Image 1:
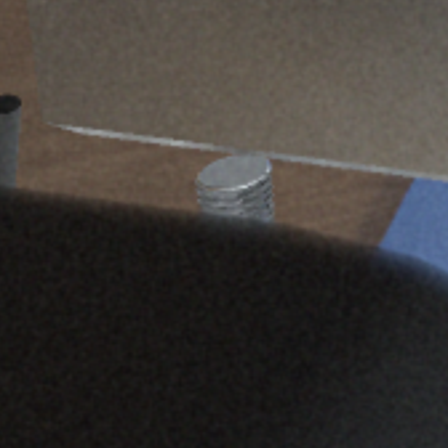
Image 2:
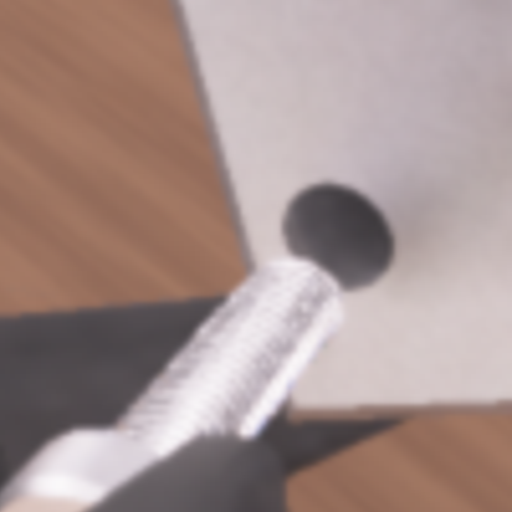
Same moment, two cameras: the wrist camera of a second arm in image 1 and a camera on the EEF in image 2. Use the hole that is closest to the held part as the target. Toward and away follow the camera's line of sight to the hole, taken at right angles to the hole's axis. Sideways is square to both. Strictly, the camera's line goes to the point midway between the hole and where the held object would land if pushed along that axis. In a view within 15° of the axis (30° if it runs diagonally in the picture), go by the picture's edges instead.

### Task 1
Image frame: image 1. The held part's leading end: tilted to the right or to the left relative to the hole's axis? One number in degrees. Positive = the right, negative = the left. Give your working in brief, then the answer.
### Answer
Leading end at (234, 170)
10 mm back along its center line: (240, 258)
If it were straight, that would be at (241, 261)
The difference has a component of 0.9 px to the left
At about 12.8 px/mm, that's 0.9 / 12.8 = 0.1 mm
Its tail end leans asin(0.1 / 10) = 1° that way, so its leading end points to the right
=> +1
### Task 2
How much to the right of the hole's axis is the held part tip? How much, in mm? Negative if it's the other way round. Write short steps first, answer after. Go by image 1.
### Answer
Leading end at (234, 170), hole at (255, 117)
Gap along the axis ≈ 5.4 mm
Pushed straight in, it lands at (229, 119)
Its miss has a component of 25.9 px to the left
Scale that way ≈ 13.06 px/mm
Offset = 25.9 / 13.06 = 2.0 mm
=> -2.0
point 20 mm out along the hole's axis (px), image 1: (269, 299)
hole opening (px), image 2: (338, 237)
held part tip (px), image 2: (298, 300)
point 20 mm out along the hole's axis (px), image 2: (191, 373)
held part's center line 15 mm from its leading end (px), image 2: (196, 419)
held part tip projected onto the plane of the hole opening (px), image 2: (334, 266)
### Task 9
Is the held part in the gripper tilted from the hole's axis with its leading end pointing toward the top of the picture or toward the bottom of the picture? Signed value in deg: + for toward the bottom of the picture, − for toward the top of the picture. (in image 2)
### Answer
-3
